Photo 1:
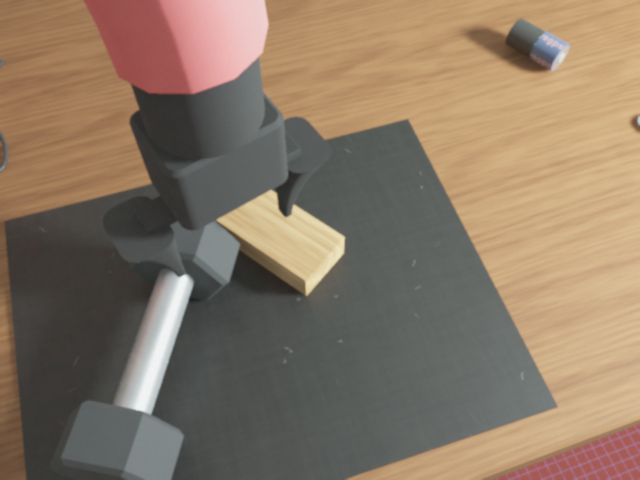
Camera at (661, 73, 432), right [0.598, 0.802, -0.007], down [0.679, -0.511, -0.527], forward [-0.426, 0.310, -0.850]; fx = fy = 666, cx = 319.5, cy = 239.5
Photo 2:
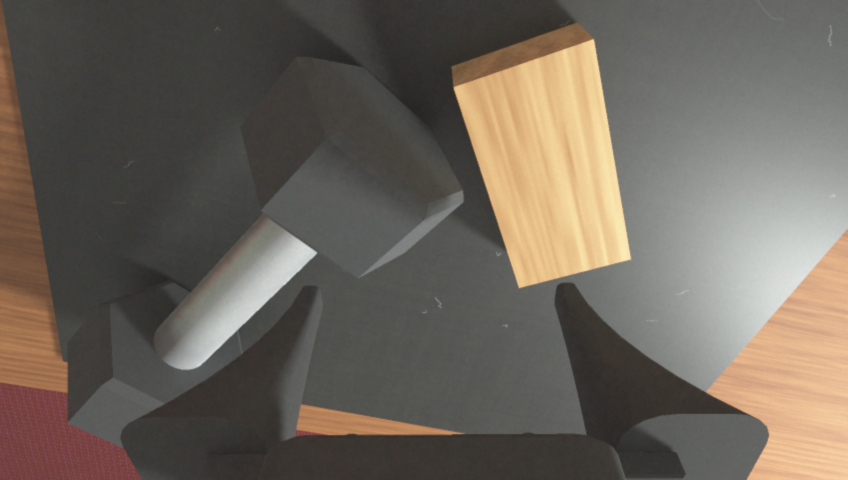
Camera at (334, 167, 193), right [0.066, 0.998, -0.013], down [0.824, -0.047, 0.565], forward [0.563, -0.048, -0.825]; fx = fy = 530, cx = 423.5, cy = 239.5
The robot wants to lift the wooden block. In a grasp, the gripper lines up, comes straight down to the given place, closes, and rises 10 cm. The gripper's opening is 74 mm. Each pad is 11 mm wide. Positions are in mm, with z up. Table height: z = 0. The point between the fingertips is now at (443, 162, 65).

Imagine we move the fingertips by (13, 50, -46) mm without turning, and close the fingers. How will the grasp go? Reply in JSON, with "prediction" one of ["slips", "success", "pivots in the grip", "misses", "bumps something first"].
{"prediction": "success"}
